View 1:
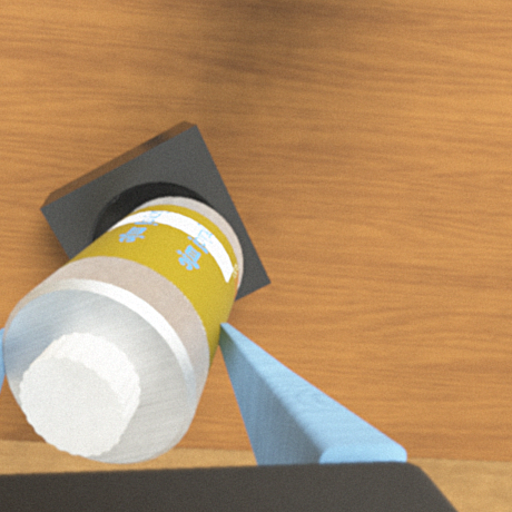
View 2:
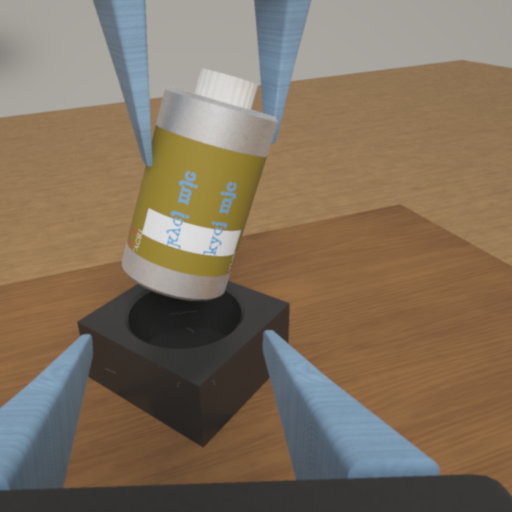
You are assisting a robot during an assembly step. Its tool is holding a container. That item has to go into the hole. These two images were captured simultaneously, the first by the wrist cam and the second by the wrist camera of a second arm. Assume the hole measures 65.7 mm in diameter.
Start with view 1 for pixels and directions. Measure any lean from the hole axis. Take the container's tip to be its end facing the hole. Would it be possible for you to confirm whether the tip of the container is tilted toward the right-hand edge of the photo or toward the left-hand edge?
It is tilted toward the right-hand edge.
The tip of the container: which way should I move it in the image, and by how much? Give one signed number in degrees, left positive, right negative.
21.2°
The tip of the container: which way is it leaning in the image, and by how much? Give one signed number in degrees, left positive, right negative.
-21.2°
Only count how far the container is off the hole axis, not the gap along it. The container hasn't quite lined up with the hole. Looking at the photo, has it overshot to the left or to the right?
It has overshot to the right.
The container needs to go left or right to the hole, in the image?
Left
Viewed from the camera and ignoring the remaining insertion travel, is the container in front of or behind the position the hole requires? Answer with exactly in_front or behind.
in_front
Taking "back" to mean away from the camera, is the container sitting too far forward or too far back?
too far forward
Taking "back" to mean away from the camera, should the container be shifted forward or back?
back
